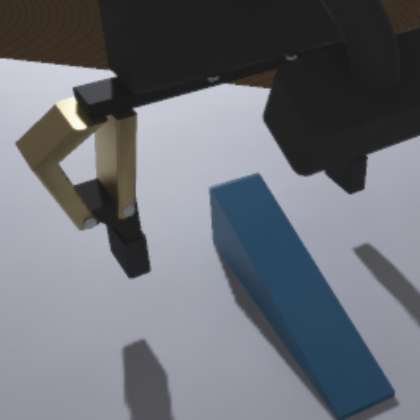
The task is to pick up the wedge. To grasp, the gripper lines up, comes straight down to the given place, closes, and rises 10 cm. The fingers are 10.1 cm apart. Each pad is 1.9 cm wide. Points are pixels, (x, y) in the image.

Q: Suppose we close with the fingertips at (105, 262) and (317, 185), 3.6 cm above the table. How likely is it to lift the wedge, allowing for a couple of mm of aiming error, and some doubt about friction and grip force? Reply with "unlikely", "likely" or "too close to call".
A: unlikely
